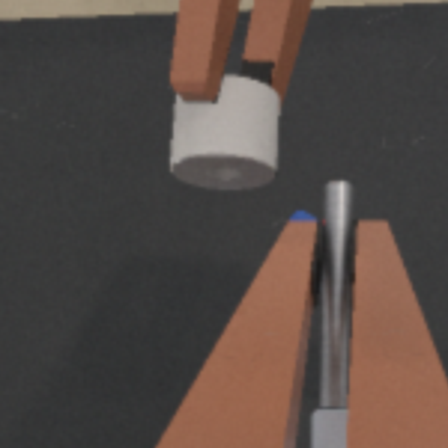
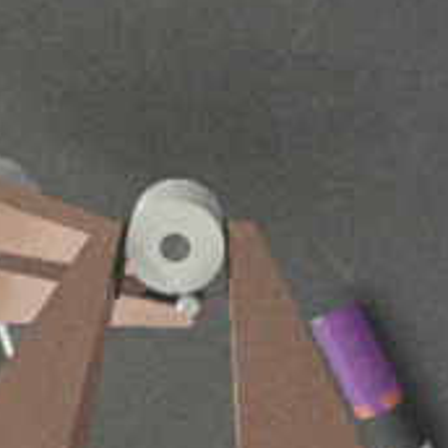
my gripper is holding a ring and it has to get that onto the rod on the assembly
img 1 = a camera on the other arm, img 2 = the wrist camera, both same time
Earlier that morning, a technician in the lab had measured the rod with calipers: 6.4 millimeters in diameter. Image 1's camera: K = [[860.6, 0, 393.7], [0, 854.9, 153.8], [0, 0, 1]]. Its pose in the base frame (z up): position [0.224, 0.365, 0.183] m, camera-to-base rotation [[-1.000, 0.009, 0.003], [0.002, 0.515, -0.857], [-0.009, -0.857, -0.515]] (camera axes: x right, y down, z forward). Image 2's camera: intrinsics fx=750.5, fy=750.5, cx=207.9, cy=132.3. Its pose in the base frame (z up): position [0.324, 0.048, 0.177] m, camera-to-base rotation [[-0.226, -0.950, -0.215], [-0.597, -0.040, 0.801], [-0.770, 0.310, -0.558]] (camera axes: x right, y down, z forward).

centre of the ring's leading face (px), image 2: (178, 221)
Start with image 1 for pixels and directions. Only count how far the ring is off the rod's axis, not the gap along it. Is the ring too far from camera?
Yes
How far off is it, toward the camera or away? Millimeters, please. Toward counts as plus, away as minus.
-7 mm
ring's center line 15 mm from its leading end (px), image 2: (175, 242)
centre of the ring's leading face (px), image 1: (223, 173)
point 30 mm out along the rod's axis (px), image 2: (186, 365)
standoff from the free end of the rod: 4 mm
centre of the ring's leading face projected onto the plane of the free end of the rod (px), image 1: (222, 190)
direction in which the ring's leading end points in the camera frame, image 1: [0.02, 0.93, -0.36]
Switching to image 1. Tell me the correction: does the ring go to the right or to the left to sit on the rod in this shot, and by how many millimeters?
To the right, 25 millimeters
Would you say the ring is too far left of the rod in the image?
Yes
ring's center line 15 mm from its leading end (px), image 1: (227, 111)
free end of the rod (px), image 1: (339, 184)
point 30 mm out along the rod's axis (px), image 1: (341, 60)
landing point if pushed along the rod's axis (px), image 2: (178, 216)
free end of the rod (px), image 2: (189, 307)
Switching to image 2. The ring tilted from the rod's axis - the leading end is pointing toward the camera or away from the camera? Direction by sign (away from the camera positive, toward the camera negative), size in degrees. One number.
1
